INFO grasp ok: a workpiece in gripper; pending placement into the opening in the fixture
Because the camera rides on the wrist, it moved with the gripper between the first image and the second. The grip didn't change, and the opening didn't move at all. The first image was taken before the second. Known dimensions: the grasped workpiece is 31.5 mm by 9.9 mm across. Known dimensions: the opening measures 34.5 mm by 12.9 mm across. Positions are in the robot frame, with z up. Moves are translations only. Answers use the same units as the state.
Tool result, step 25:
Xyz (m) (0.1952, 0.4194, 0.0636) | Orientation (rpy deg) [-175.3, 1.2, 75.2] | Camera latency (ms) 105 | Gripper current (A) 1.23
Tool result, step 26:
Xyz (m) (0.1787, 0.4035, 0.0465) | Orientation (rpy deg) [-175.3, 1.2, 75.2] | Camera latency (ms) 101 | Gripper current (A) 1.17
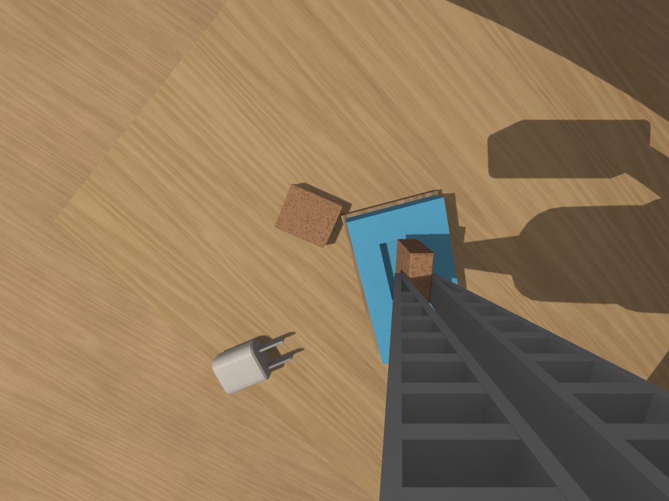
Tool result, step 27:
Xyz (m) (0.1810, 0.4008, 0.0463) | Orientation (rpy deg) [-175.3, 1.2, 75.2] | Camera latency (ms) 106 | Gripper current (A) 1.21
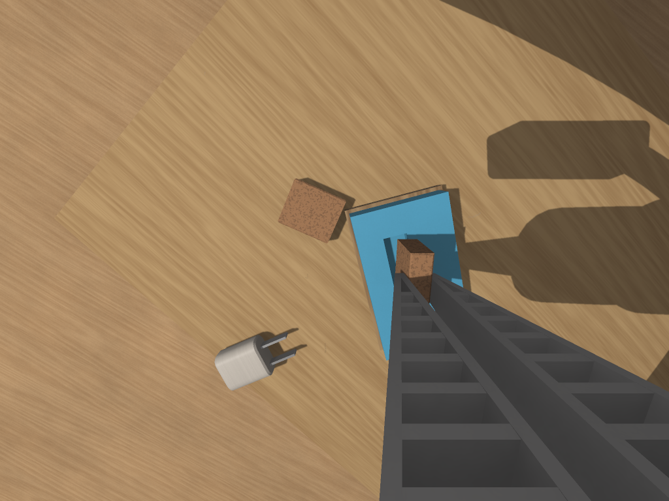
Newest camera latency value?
106 ms
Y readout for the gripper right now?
0.4008
